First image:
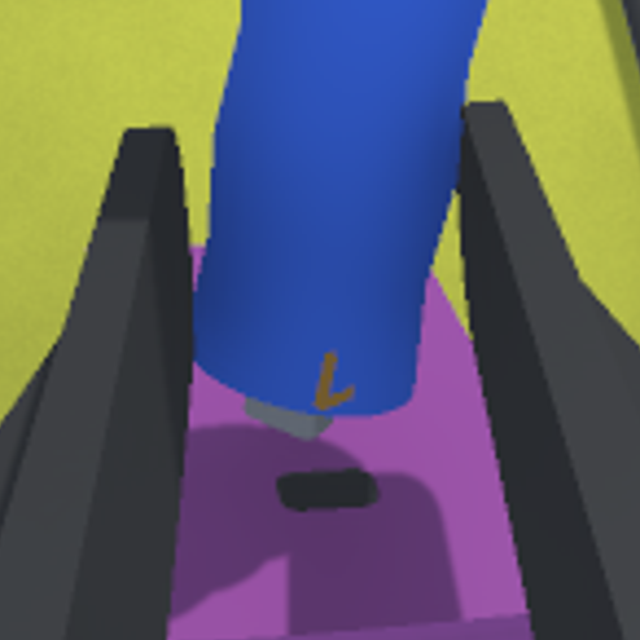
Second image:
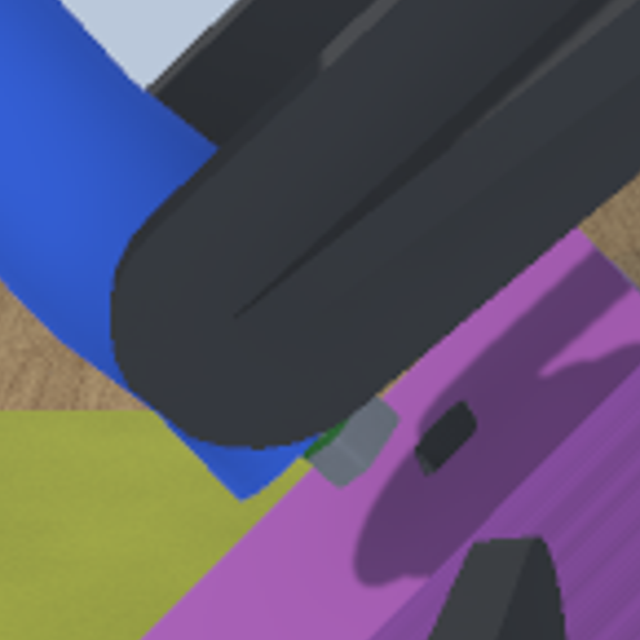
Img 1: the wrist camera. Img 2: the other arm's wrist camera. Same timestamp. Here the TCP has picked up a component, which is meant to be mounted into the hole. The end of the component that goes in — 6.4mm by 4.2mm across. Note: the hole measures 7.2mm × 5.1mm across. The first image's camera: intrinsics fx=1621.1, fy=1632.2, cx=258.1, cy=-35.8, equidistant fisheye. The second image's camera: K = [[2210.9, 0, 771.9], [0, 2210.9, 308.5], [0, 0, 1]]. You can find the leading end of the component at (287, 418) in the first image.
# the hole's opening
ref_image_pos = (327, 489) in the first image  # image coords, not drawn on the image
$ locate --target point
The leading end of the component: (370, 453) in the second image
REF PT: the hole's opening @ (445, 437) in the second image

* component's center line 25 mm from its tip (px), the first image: (342, 110)
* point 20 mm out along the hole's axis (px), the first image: (335, 248)
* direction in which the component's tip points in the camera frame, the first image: [-0.15, 0.96, 0.23]
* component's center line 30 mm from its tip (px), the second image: (48, 158)
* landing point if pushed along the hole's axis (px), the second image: (410, 488)
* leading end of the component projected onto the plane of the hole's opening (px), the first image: (286, 463)
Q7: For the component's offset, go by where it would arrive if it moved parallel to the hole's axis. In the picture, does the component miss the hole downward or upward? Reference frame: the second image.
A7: It misses downward in the picture.
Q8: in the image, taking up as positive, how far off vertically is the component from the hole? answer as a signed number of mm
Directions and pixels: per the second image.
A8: -4.4 mm
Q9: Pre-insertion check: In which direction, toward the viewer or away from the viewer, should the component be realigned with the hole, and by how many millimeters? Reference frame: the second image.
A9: Away from the viewer, 1.9 mm
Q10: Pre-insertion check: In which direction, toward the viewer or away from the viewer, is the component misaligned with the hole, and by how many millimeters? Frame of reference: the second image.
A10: Toward the viewer, 1.9 mm
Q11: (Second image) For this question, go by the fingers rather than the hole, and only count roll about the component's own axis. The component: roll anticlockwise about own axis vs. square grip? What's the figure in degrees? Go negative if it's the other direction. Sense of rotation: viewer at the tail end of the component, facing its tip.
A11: -30
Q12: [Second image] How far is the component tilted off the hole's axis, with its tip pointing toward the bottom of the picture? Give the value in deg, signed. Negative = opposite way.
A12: 1
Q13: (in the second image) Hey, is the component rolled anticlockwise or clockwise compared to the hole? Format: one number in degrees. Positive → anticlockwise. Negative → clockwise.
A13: -38
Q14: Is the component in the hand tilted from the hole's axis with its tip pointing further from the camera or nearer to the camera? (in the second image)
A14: nearer
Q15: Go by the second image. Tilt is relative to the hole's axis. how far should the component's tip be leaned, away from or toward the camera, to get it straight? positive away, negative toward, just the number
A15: +8°
